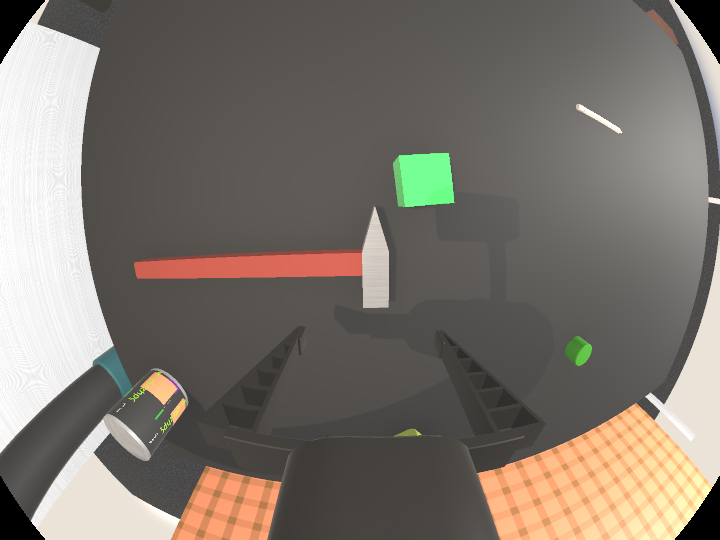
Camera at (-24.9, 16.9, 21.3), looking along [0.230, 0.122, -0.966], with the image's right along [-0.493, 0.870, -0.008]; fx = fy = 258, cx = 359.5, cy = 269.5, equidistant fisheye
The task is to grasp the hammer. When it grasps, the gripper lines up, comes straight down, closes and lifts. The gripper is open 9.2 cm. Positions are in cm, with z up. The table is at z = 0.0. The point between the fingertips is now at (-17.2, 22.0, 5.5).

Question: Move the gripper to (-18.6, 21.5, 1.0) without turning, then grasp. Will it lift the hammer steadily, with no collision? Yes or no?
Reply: Yes

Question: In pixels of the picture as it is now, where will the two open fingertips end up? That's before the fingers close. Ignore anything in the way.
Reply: (317, 293) and (425, 297)

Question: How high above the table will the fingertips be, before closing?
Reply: 1.0 cm
